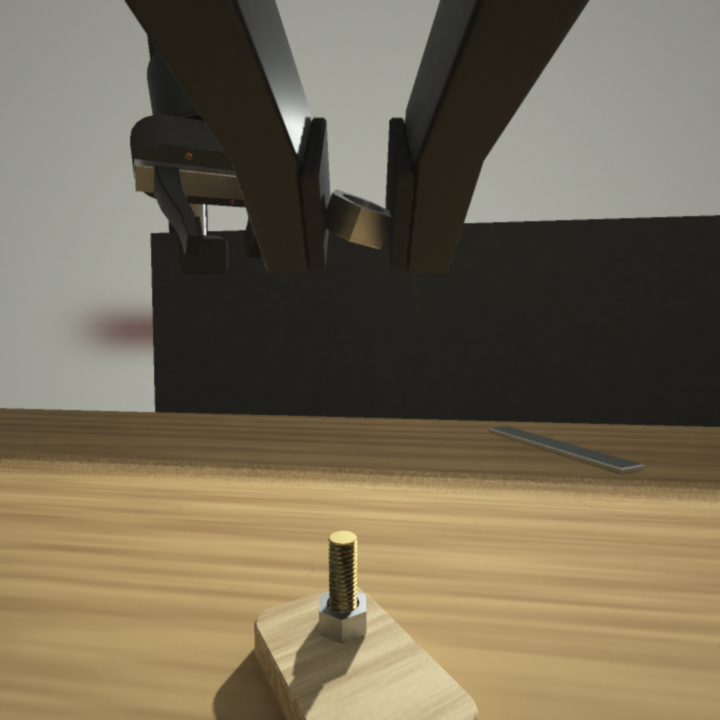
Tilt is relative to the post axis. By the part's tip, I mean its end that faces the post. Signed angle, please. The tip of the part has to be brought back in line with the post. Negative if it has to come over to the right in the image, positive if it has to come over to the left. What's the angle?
-20°
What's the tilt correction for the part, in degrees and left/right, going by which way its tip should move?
20° right
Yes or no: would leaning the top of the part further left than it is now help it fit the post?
yes
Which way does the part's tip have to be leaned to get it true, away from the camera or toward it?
Toward
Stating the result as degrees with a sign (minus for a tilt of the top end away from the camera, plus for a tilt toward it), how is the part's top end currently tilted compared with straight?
+25°
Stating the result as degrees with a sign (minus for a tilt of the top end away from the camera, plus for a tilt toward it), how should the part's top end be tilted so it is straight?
-25°
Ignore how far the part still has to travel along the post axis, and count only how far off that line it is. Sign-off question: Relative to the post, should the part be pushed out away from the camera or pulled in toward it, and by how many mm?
Out away from the camera, 18.7 mm
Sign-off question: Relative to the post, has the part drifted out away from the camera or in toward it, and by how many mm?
In toward the camera, 18.7 mm
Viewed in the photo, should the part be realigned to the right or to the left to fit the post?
Left
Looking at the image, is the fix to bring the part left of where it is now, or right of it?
The fix is to bring it left.
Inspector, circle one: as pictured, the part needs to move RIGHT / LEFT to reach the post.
Left
